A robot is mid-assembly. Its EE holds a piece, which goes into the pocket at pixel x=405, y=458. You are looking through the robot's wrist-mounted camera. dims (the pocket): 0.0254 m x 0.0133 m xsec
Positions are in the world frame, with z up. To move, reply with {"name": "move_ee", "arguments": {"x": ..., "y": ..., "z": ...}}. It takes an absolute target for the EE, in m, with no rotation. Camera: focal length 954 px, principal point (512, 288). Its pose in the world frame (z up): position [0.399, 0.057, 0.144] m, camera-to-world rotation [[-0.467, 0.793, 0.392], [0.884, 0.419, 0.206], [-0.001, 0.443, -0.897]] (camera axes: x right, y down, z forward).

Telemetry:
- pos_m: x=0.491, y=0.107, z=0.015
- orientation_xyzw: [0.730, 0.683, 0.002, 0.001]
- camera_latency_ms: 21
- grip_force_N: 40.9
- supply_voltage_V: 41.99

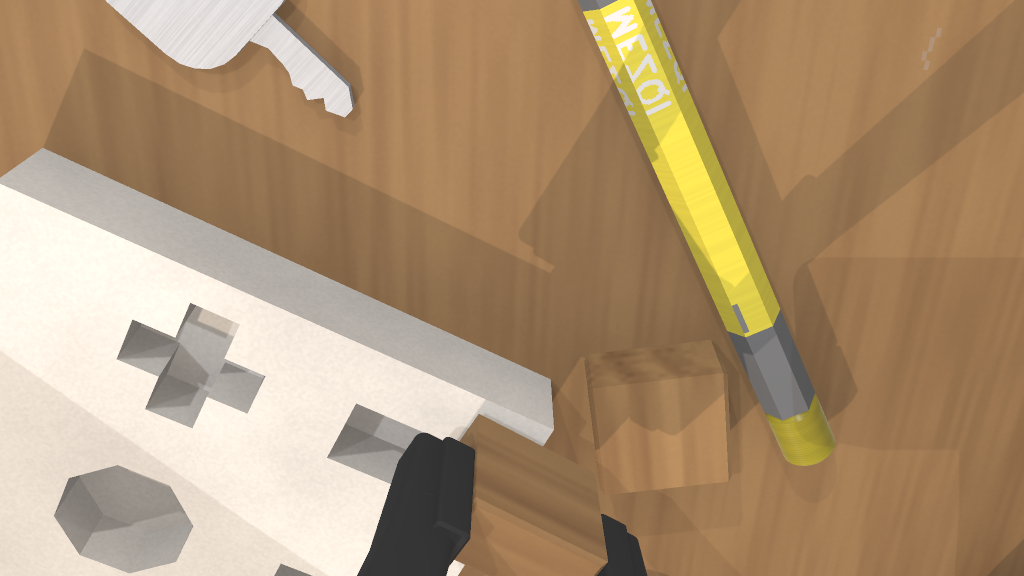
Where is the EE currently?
x=0.491, y=0.107, z=0.015
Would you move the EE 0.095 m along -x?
{"name": "move_ee", "arguments": {"x": 0.396, "y": 0.107, "z": 0.015}}
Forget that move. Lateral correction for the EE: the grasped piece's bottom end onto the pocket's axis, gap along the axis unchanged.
{"name": "move_ee", "arguments": {"x": 0.500, "y": 0.088, "z": 0.015}}
